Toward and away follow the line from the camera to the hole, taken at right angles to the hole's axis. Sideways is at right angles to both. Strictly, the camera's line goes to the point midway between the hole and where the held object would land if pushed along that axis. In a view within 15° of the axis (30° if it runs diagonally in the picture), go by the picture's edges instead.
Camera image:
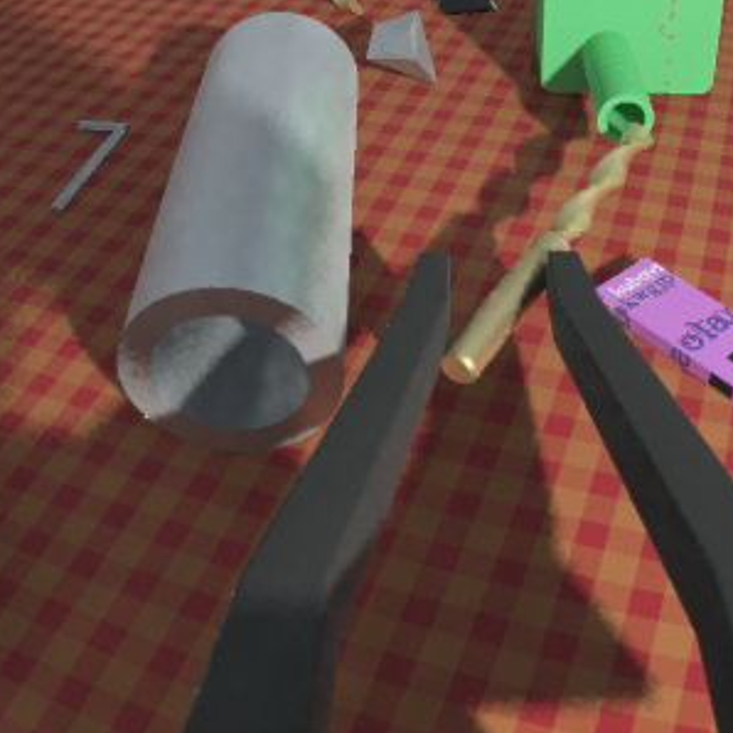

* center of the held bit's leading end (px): [642, 133]
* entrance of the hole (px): [625, 119]
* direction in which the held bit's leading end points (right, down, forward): [0.51, -0.55, 0.67]
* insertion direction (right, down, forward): [0.01, -0.61, 0.79]
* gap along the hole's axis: 0.0069 m
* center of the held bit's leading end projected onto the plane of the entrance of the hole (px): [637, 119]
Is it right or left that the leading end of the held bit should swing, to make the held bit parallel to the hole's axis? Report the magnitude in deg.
left, 28 deg
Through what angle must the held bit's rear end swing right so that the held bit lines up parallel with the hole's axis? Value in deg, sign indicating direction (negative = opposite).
28
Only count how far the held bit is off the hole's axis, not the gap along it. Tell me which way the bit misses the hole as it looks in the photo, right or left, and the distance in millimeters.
Right, 2.8 millimeters
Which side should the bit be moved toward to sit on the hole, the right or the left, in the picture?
left
